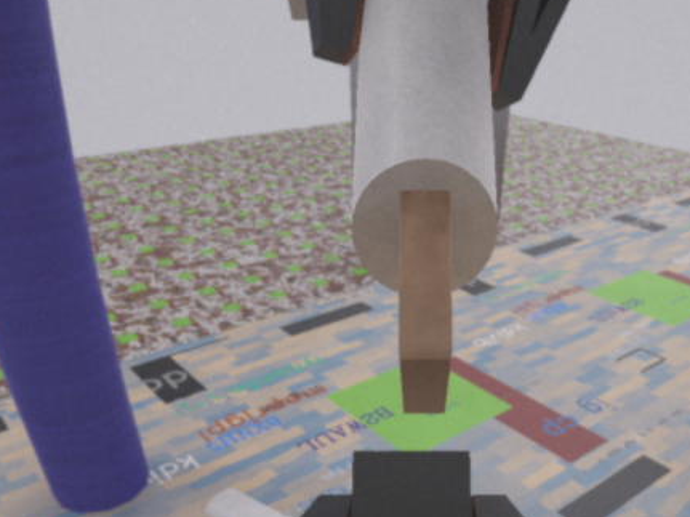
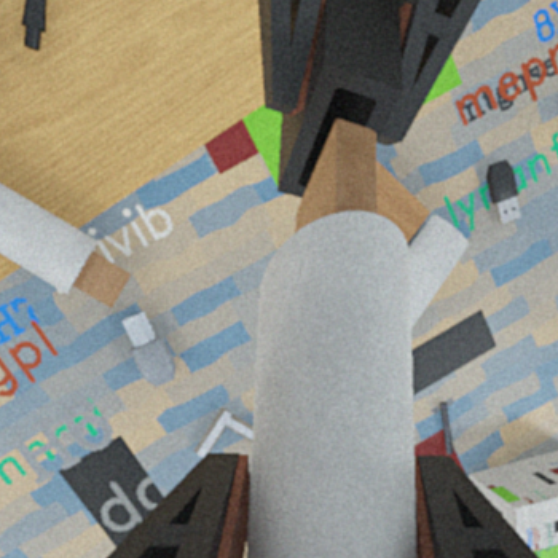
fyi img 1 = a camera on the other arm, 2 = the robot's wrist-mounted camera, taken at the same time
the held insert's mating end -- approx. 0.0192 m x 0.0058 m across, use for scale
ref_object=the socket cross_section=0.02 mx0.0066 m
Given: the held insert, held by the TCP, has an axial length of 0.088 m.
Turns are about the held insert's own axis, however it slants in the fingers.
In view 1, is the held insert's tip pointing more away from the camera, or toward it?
toward
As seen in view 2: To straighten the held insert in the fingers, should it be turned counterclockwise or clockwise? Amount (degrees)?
counterclockwise, 19.7 degrees
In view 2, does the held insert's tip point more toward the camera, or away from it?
away
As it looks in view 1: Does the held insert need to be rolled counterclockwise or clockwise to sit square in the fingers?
clockwise
